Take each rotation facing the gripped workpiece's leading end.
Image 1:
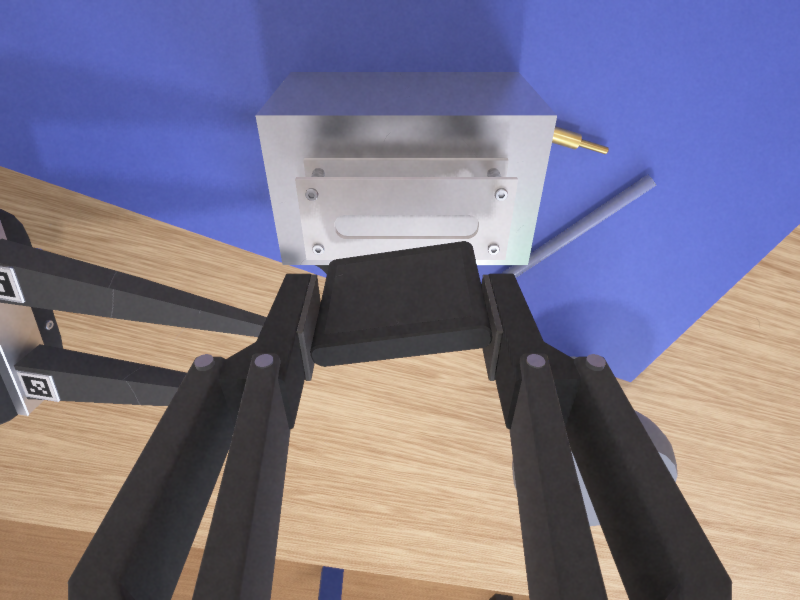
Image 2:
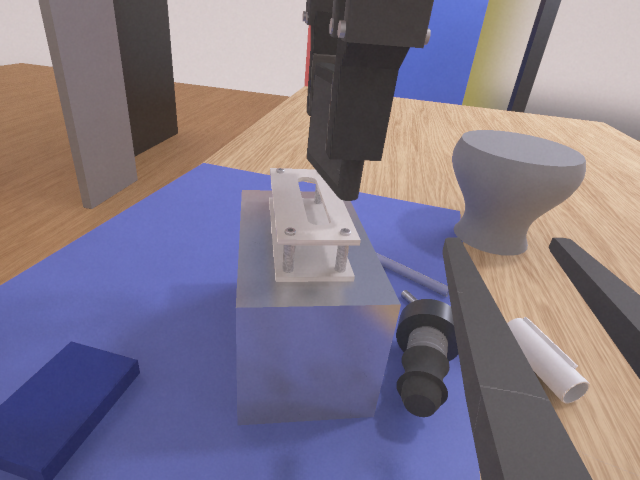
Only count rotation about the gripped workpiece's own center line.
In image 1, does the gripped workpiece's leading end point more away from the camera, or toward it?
away

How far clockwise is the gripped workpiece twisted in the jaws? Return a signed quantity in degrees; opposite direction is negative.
10
